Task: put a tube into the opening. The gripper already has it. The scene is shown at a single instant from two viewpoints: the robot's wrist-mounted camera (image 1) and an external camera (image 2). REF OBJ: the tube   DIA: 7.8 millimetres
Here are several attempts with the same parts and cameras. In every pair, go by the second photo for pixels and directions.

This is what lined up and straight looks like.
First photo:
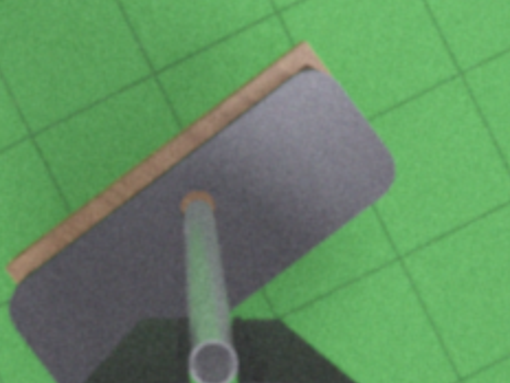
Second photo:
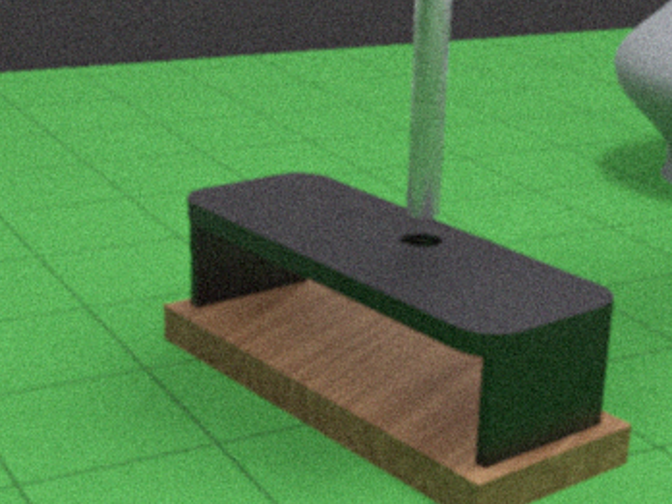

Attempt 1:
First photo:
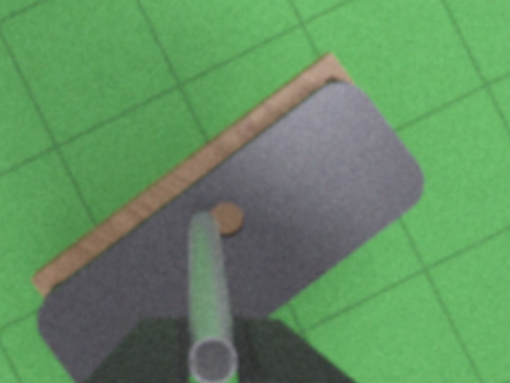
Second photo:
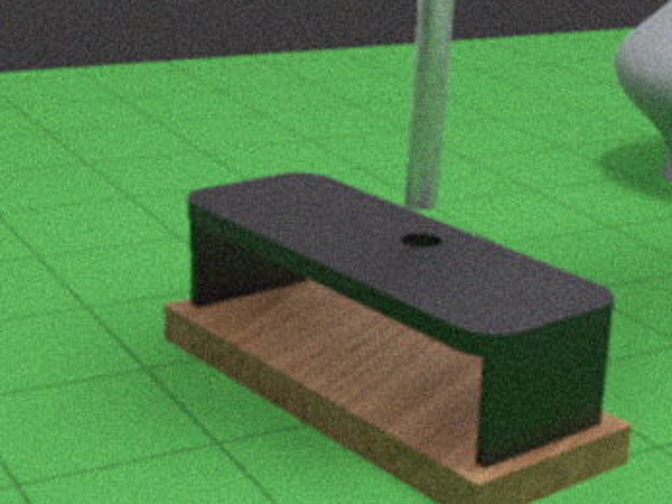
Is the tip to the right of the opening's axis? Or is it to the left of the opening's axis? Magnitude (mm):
left, 0.6 mm
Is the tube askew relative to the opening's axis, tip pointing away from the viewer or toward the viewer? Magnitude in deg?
toward, 1°
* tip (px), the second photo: (420, 205)
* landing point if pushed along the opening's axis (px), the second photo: (419, 231)
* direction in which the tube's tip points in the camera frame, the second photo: [-0.07, 0.92, 0.38]
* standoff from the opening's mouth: 6.4 mm

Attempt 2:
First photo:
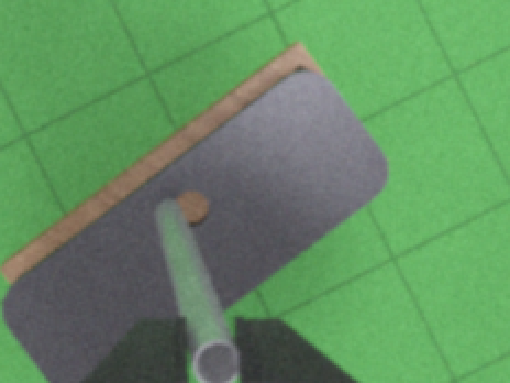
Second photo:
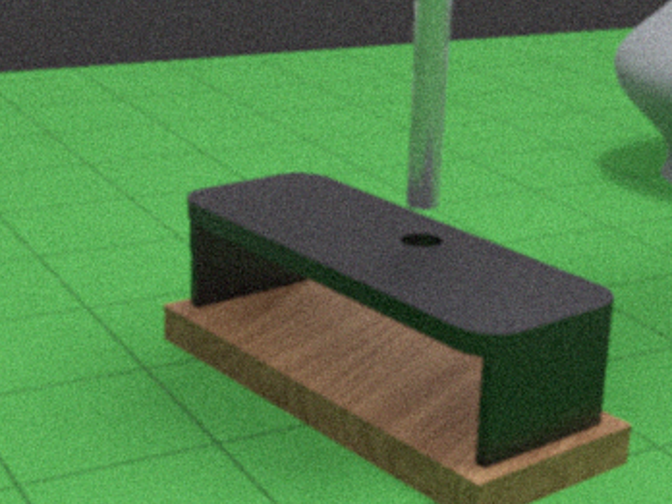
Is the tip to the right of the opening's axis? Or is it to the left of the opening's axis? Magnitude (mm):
left, 0.2 mm
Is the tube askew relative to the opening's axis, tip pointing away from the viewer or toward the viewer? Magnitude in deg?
away, 5°
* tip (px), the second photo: (422, 203)
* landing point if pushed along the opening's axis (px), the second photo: (421, 231)
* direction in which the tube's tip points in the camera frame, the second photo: [-0.05, 0.88, 0.47]
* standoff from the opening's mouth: 6.9 mm

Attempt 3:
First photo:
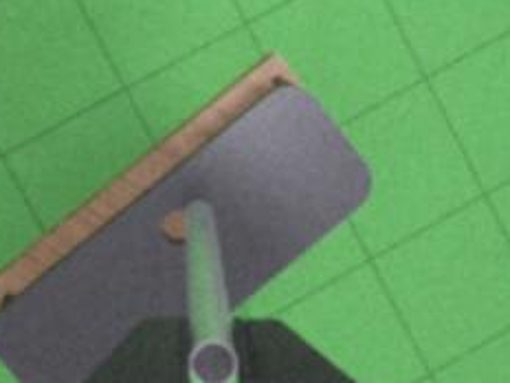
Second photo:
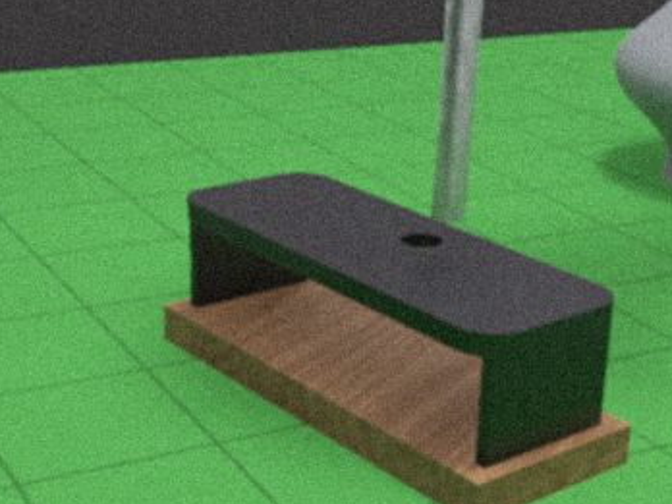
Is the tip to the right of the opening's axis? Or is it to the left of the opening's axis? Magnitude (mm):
right, 5.8 mm
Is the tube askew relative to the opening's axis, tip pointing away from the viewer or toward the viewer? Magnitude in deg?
toward, 5°
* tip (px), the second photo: (448, 218)
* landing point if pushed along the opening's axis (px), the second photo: (446, 247)
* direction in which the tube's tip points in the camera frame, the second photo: [-0.07, 0.95, 0.31]
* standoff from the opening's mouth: 6.9 mm
